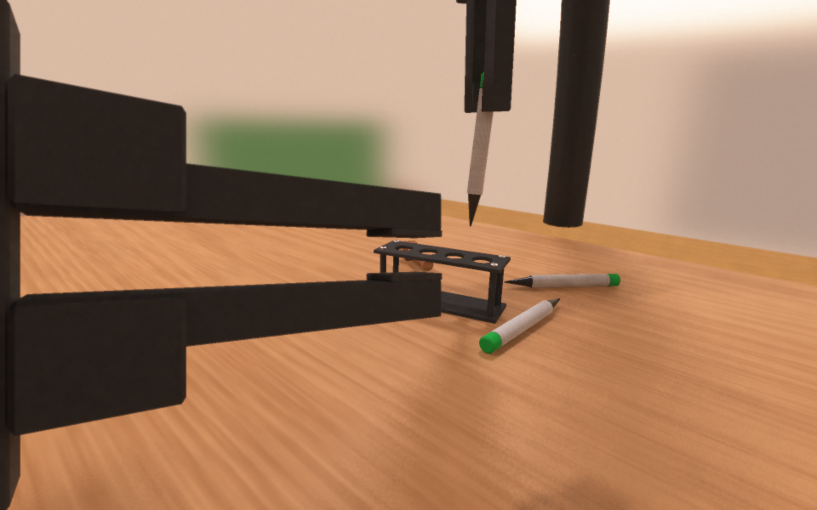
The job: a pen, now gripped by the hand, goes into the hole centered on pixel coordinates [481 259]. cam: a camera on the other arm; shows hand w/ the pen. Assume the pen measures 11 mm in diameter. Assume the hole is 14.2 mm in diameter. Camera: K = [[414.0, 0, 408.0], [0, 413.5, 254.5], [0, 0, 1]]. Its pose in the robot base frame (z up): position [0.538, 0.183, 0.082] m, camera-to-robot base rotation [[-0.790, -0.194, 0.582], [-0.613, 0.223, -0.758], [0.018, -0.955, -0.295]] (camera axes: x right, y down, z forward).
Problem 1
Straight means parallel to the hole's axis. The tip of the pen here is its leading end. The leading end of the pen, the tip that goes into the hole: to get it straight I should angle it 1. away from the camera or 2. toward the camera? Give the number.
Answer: 1
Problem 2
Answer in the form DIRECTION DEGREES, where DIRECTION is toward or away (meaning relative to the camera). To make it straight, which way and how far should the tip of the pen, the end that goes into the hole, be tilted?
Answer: away 4
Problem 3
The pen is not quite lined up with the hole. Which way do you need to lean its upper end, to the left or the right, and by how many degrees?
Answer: To the left, 4°
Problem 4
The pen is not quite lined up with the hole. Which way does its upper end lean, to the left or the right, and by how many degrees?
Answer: To the right, 4°
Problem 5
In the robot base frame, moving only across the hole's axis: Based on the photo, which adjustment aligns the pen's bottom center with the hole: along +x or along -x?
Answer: -x
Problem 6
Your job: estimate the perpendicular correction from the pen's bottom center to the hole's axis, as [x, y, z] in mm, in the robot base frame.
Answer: [-9.5, -2.9, 0.0]
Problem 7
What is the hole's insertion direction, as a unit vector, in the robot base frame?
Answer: [0.00, 0.00, -1.00]
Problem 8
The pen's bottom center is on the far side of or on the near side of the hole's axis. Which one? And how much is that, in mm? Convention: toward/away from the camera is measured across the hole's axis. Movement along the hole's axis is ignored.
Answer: Hard to tell from this view: probably between 0 mm and 11 mm to the far side. I'd look again from closer, or from another side.
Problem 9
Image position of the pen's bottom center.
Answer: (470, 226)
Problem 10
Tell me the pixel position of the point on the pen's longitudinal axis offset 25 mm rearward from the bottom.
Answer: (474, 191)
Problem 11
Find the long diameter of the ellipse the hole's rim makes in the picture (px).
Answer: 20
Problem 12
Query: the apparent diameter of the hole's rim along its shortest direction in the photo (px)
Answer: 6
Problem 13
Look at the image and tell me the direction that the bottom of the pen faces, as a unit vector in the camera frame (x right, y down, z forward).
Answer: [-0.09, 0.97, 0.23]
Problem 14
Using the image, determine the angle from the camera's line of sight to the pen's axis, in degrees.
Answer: 81
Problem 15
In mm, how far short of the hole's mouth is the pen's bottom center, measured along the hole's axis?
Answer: 24 mm
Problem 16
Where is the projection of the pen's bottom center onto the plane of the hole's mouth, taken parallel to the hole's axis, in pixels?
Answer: (468, 257)
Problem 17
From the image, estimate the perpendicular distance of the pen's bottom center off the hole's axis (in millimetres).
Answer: 10
